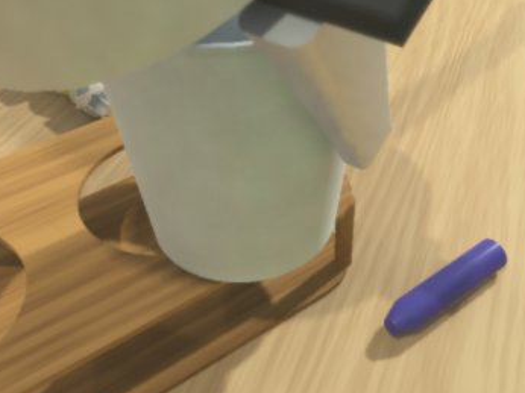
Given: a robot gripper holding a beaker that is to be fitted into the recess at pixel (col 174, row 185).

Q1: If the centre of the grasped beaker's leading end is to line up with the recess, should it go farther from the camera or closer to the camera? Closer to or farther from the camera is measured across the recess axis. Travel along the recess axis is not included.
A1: Farther
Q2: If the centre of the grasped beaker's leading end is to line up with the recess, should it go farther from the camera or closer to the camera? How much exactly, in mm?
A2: Farther, 17 mm
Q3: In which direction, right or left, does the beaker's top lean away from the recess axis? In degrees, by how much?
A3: 0°
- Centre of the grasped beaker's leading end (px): [244, 213]
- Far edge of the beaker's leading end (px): [235, 159]
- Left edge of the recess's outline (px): [77, 197]
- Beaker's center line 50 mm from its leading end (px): [231, 33]
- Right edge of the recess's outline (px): [268, 174]
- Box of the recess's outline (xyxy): [76, 129, 269, 255]
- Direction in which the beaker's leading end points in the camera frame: [0.02, 0.79, 0.62]
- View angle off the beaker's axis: 47°
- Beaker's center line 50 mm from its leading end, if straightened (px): [231, 33]
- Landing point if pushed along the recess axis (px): [245, 221]
